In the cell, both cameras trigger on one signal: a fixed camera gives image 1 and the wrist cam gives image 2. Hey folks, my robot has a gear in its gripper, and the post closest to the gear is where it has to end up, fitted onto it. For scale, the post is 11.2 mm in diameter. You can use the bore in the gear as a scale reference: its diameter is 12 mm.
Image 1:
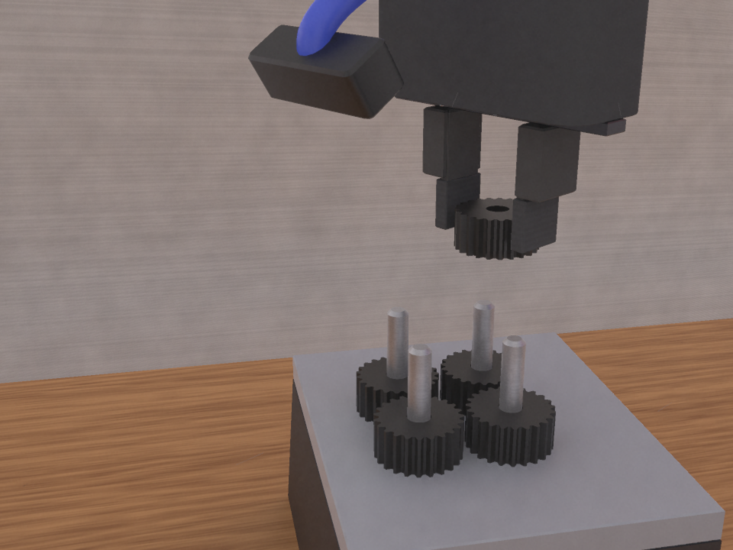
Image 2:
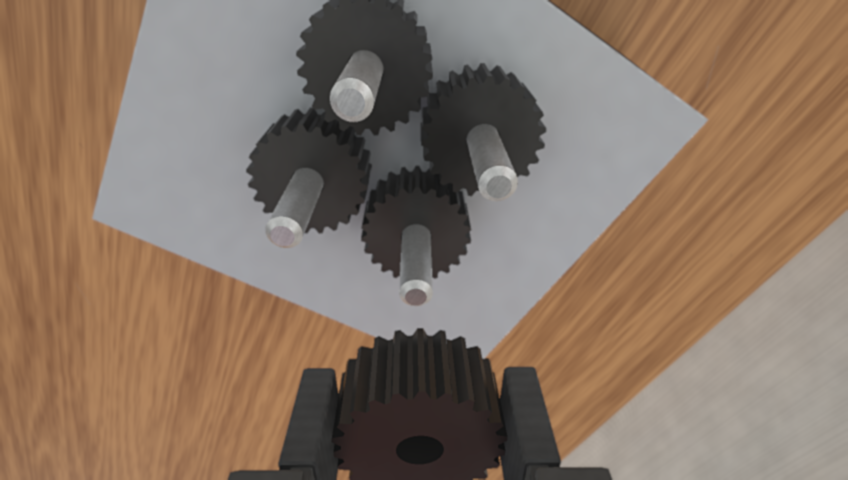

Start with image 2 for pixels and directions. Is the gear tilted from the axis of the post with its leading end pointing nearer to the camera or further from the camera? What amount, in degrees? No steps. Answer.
0 degrees
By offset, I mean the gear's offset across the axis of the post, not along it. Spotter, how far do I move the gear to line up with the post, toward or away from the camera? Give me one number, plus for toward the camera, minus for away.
+8.6 mm
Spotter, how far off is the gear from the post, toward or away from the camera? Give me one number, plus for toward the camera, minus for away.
-8.6 mm
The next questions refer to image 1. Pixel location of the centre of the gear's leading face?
(496, 246)
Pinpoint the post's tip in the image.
(484, 302)
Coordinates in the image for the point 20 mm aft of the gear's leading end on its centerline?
(497, 209)
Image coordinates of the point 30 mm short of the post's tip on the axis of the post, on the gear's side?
(486, 247)
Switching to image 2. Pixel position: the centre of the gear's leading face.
(418, 384)
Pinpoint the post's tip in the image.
(415, 297)
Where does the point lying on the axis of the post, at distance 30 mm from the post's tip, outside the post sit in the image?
(415, 367)
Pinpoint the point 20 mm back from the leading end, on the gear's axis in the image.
(419, 449)
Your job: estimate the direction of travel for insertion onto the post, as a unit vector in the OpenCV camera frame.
[-0.01, -0.54, 0.84]
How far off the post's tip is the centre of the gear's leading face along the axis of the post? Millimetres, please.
28.6 mm
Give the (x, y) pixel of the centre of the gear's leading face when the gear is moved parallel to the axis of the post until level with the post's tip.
(418, 317)
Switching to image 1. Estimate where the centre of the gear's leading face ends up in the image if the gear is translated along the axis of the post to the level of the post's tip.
(494, 297)
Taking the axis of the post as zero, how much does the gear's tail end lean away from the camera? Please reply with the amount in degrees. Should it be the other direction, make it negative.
1
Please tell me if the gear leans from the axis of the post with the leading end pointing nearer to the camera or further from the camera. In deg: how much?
Nearer, 1 degree
